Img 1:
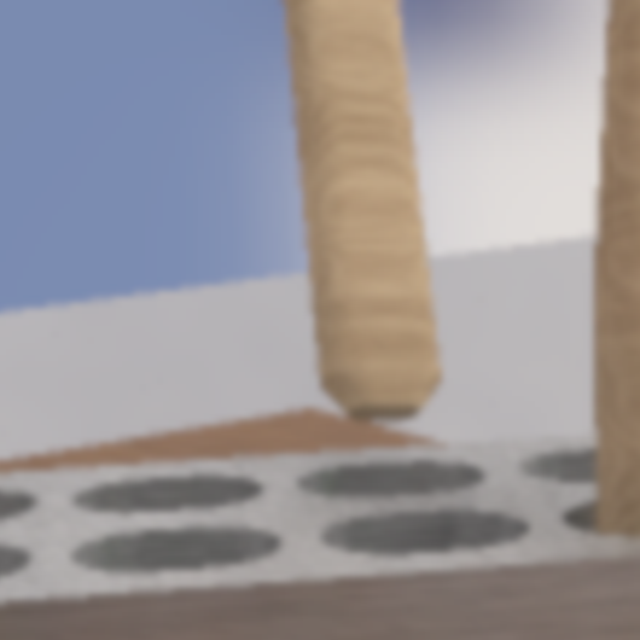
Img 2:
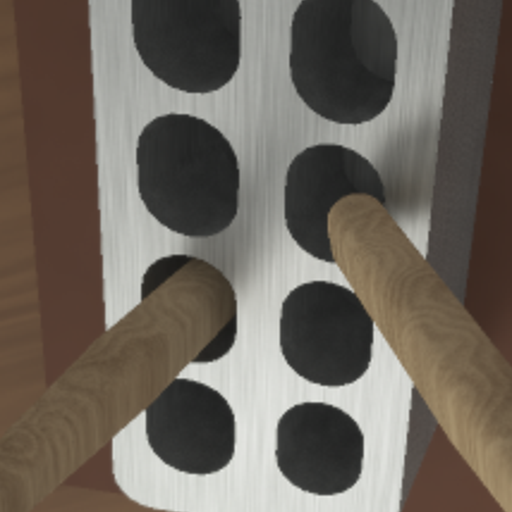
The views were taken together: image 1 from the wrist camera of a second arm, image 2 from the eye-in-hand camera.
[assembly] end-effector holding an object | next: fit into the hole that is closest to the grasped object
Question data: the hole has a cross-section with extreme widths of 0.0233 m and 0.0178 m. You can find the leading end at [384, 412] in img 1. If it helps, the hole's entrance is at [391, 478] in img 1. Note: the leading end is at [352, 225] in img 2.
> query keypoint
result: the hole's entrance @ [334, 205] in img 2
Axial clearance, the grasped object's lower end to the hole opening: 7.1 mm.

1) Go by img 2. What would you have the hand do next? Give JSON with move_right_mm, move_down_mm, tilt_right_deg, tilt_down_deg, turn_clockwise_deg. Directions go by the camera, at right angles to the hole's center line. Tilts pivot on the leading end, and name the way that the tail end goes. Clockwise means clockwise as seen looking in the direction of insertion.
{"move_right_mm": -5.2, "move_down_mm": -1.2, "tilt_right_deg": -31, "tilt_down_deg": -7, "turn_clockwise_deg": 12}
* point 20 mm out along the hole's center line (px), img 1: [385, 316]
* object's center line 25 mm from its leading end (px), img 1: [365, 230]
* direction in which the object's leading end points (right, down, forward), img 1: [0.08, 0.93, -0.36]
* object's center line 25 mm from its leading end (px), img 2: [398, 288]
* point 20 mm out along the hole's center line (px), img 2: [296, 245]
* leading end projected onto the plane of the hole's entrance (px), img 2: [364, 212]
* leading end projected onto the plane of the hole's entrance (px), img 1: [386, 468]
